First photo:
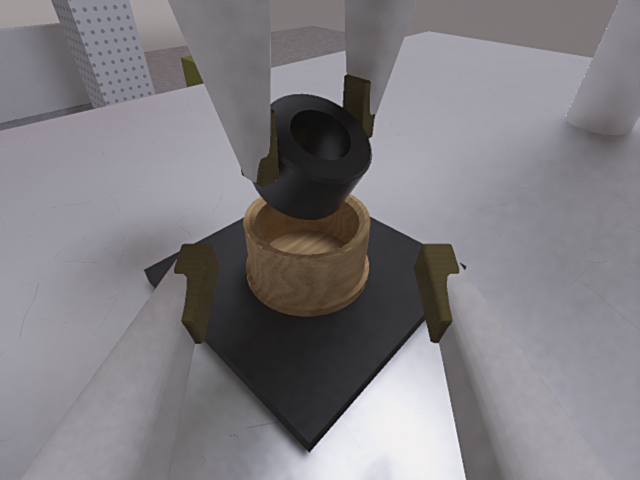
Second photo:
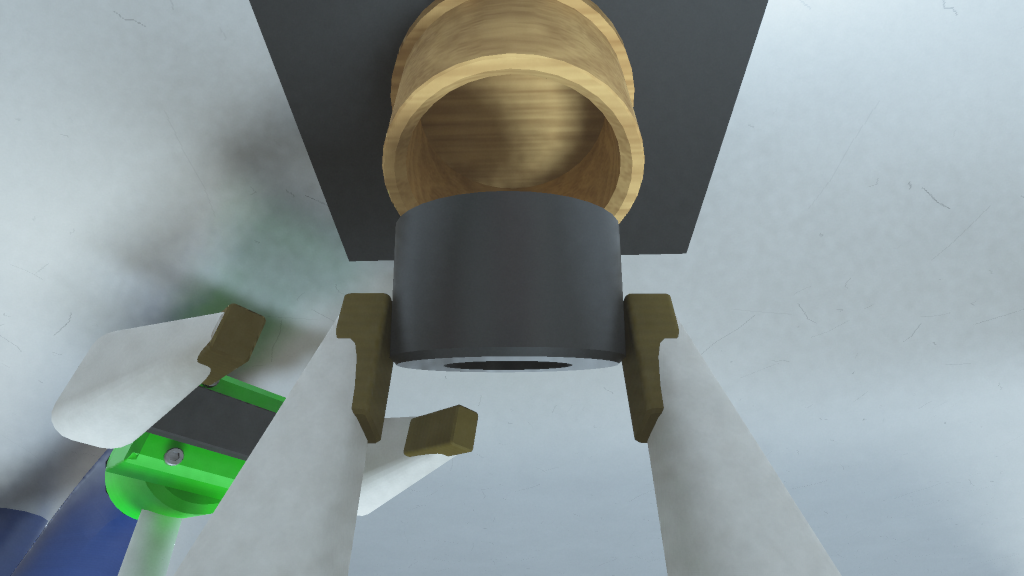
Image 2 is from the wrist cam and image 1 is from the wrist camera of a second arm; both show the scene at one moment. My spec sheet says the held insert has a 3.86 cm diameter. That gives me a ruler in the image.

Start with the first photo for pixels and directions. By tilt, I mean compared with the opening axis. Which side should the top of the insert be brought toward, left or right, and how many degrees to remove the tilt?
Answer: Left, 19°
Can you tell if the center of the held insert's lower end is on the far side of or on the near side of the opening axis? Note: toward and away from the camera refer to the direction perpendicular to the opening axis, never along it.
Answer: Far side
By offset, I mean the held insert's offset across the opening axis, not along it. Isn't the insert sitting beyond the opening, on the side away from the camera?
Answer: Yes
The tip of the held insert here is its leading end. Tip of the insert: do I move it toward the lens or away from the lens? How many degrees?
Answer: Toward the lens, 21°
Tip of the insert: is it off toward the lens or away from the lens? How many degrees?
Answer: Away from the lens, 21°
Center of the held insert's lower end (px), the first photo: (300, 176)
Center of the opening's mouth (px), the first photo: (307, 215)
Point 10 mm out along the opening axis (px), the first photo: (307, 195)
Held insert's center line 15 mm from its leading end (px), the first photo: (313, 150)
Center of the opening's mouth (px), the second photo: (513, 182)
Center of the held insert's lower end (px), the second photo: (507, 234)
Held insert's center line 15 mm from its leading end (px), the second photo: (507, 318)
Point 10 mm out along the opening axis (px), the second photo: (513, 215)
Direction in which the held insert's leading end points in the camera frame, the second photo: [-0.01, -0.98, 0.22]
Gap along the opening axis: 1.77 cm
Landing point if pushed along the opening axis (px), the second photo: (507, 172)
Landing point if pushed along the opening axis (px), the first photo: (301, 214)
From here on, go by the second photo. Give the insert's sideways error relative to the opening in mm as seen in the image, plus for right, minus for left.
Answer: -1.2 mm
